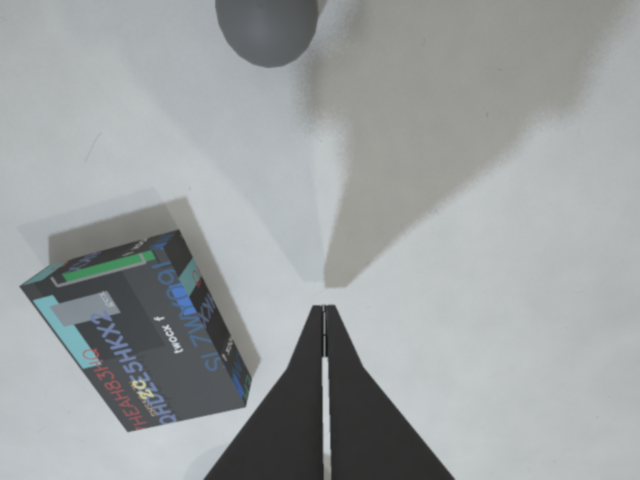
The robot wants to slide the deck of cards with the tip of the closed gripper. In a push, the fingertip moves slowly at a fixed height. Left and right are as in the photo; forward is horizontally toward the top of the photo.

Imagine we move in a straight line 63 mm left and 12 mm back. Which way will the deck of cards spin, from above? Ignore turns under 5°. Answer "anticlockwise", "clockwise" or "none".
none
